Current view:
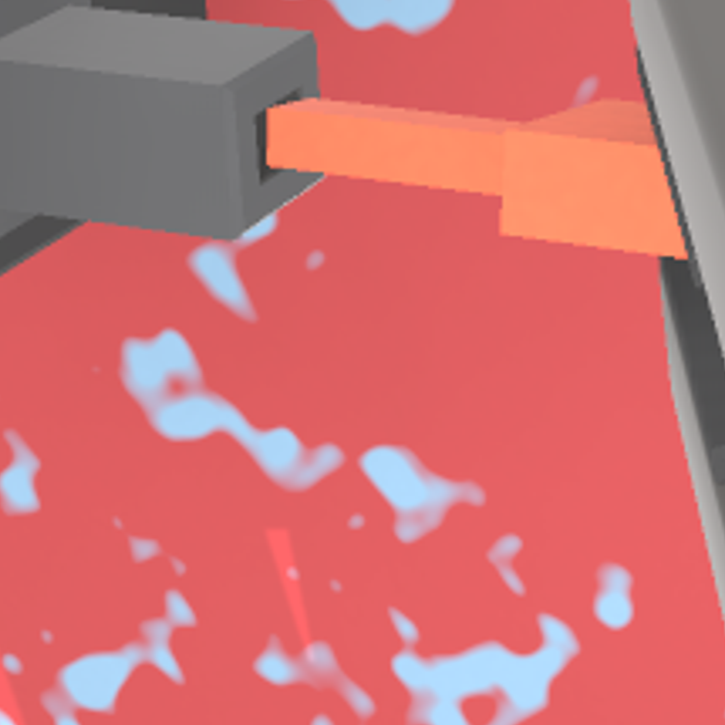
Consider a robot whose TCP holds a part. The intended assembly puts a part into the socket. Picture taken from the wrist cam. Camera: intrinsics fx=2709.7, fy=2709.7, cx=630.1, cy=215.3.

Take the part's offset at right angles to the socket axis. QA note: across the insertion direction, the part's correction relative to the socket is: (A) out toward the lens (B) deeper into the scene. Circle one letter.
B
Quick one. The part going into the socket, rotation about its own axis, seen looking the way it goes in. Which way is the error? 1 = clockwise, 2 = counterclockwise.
1
